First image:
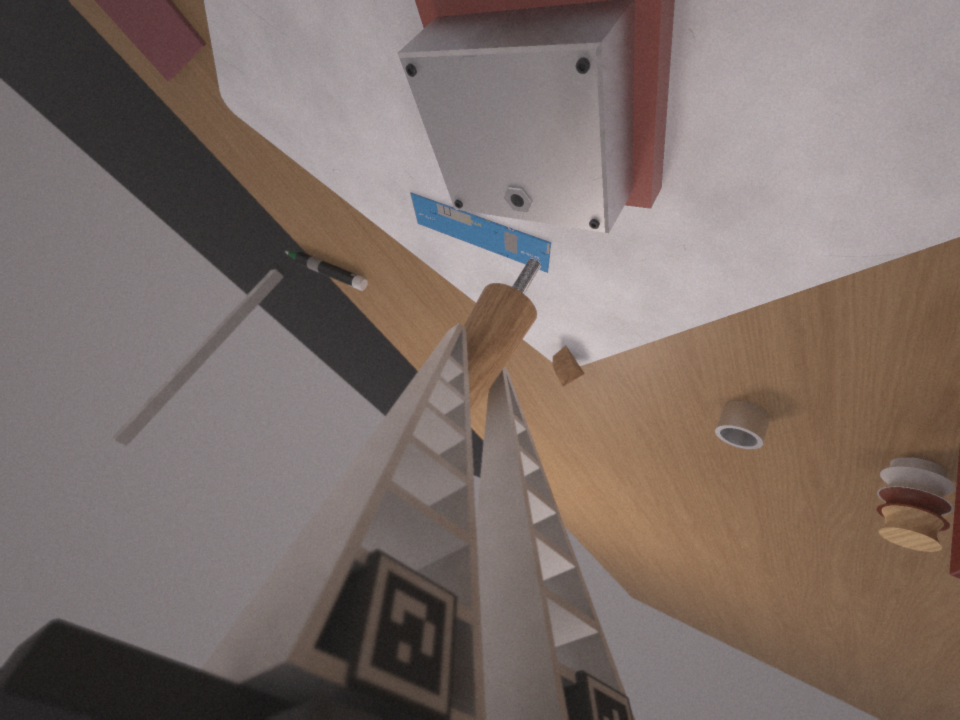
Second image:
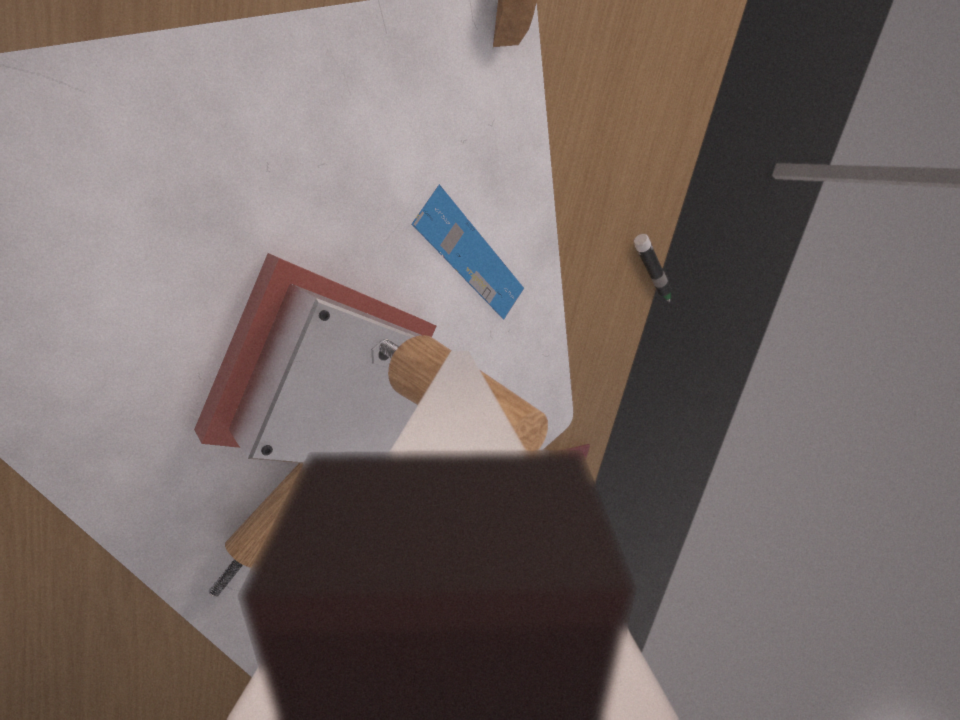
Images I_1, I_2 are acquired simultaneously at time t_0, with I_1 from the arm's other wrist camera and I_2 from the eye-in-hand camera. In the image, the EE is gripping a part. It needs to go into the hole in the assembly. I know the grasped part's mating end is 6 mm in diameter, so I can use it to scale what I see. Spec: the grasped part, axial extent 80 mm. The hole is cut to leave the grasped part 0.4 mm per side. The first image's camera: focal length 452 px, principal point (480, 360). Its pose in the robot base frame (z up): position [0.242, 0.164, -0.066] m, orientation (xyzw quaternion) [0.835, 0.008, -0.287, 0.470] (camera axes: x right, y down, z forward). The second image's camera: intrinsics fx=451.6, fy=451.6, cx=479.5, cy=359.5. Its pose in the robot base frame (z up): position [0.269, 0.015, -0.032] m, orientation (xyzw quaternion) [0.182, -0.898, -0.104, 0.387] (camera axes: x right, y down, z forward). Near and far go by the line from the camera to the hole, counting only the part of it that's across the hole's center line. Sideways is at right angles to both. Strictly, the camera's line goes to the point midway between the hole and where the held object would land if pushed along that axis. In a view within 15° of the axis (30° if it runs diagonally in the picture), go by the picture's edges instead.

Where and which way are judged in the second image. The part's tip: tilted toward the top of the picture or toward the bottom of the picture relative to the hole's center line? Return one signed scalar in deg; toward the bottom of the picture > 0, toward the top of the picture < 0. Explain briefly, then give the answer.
Tip at (385, 346)
50 mm back along its center line: (461, 394)
If it were straight, that would be at (464, 393)
The difference has a component of 2.9 px toward the bottom of the picture
At about 3.11 px/mm, that's 2.9 / 3.11 = 0.9 mm
Its back end leans asin(0.9 / 50) = 1° that way, so its tip points toward the top of the picture
Answer: -1
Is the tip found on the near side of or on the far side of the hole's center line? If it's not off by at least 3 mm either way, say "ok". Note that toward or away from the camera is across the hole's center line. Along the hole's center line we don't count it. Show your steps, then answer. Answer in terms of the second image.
The second image: tip at (385, 346), hole at (384, 353)
The first image: tip at (534, 263), hole at (517, 200)
Let g be the gap along the axis, d the offset away from the second image's camera, and s the offset downward in the second image
s ≈ -3.0 mm
In the second image it looks -1.4 mm out along the axis: 0.59 g + 0.8 d + 0.01 s = -1.4
In the first image it looks 20.6 mm across the axis (right is positive): -0.88 d - 0.48 s = 20.6
Solving: g = 27.2 mm, d = -21.8 mm
Answer: near side
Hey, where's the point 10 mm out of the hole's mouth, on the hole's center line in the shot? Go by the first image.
(506, 215)
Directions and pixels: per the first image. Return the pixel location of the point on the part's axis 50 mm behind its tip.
(477, 357)
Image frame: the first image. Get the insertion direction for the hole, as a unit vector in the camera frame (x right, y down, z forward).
[0.49, -0.78, 0.39]
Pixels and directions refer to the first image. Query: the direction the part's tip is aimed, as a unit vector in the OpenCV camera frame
[0.47, -0.78, 0.42]
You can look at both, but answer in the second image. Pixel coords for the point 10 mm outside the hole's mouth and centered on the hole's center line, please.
(395, 360)
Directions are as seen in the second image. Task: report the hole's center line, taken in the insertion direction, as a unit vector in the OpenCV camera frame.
[-0.66, -0.33, 0.68]
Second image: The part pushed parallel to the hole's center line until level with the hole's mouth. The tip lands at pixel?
(353, 327)
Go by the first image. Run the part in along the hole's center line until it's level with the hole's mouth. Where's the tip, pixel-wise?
(562, 219)
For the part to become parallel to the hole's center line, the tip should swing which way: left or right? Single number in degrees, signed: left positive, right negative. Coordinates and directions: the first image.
-1
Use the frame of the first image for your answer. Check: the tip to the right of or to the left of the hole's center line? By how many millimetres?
right, 21.1 mm
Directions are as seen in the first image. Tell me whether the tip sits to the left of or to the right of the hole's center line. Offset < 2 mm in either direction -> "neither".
right
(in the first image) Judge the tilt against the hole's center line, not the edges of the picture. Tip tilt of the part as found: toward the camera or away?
As found, the tip is tilted 2° away from the camera.
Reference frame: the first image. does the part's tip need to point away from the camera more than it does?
no
